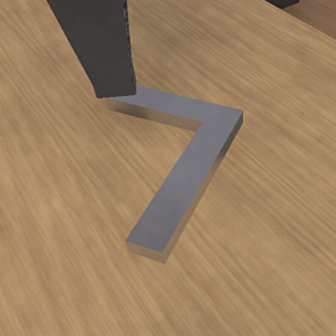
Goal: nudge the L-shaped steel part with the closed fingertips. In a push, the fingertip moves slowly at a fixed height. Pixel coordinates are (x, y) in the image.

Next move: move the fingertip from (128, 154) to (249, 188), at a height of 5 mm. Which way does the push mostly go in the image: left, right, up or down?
right

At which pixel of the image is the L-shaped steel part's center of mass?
(179, 144)

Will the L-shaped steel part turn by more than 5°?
Yes
